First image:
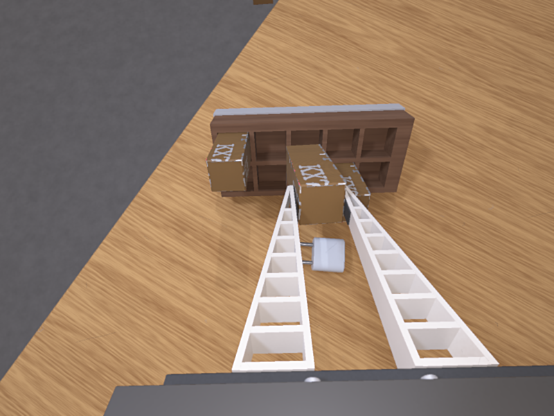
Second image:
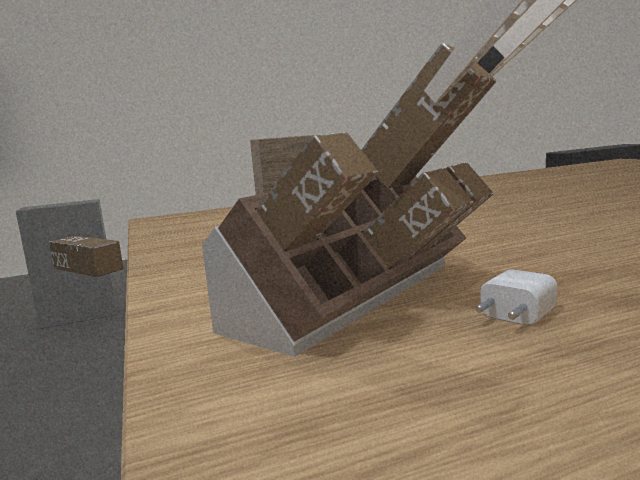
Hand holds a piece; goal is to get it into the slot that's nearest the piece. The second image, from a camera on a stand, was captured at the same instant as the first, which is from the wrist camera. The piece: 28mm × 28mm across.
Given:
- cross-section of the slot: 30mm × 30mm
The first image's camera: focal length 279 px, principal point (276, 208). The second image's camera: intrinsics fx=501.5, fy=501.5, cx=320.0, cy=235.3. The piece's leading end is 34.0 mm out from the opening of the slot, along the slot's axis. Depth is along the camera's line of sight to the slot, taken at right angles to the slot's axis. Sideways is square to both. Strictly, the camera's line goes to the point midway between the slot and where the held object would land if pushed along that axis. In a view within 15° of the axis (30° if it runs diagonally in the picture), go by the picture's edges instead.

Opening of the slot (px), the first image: (306, 145)
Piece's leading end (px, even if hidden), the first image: (302, 160)
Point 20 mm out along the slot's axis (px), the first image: (308, 154)
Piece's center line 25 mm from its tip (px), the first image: (307, 171)
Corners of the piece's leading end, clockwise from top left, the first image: (287, 146), (318, 145), (317, 174), (287, 176)
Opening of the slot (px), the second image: (355, 204)
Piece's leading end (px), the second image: (382, 171)
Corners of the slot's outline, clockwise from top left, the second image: (329, 190), (355, 184), (381, 217), (356, 226)
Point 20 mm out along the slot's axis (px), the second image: (374, 185)
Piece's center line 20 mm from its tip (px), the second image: (402, 146)
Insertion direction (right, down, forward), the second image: [-0.54, 0.59, 0.60]
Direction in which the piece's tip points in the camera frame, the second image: [-0.53, 0.67, 0.53]
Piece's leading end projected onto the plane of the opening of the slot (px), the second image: (350, 205)
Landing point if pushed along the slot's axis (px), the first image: (299, 145)

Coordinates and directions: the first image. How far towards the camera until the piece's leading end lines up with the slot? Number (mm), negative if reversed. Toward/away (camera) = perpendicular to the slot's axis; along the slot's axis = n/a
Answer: -2

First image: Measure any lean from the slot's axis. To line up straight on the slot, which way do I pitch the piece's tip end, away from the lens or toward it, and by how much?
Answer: Toward the lens, 4°

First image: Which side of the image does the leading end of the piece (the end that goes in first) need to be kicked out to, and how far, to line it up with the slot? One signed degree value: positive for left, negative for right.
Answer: -5°

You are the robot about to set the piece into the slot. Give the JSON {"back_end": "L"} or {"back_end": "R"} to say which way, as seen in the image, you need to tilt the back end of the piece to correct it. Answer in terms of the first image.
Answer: {"back_end": "L"}

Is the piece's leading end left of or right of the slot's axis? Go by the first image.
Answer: Left

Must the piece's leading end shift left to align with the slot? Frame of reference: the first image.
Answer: No

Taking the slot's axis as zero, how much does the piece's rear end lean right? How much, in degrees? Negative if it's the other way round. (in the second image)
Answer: -4

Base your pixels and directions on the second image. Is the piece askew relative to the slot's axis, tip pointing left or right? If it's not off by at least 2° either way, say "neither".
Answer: Right
